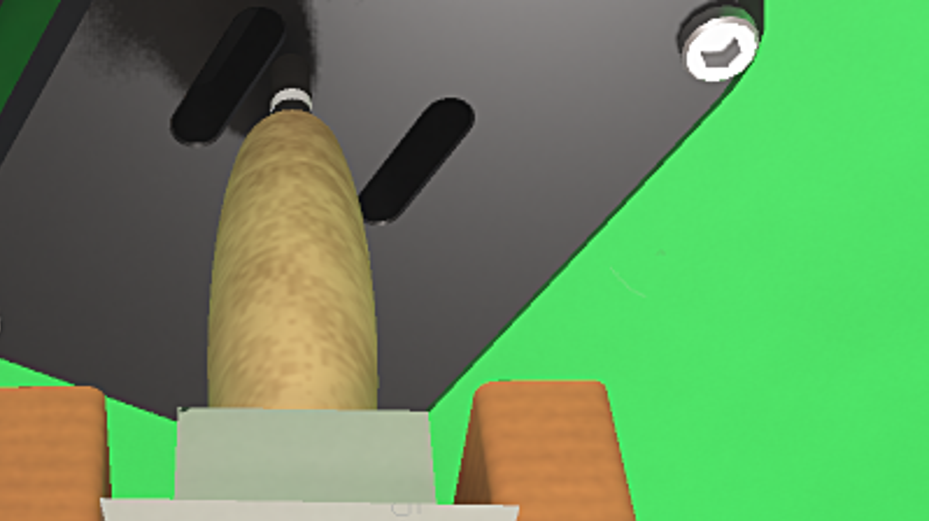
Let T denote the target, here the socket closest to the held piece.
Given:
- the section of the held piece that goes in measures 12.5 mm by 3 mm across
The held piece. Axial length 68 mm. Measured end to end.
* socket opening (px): [226, 79]
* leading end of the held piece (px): [288, 120]
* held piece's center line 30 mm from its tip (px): [292, 388]
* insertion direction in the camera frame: [-0.01, -0.79, 0.61]
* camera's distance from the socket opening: 13.3 cm

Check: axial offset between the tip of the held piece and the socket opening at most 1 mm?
yes
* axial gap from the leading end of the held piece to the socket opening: 0.8 mm
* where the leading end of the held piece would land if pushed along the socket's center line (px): [287, 114]
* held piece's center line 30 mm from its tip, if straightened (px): [309, 401]

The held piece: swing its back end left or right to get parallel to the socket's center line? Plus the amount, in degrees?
right, 2°

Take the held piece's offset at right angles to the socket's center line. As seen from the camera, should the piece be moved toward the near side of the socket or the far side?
near

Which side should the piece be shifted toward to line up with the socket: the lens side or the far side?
the lens side

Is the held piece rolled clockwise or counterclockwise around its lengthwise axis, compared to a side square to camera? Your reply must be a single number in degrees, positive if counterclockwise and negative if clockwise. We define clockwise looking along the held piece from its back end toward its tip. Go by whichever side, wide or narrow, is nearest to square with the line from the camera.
-3

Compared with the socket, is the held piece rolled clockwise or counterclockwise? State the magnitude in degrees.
counterclockwise, 29°

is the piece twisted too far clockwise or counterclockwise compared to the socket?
counterclockwise

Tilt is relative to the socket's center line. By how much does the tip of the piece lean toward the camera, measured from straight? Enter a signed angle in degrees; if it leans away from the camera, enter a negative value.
-2°
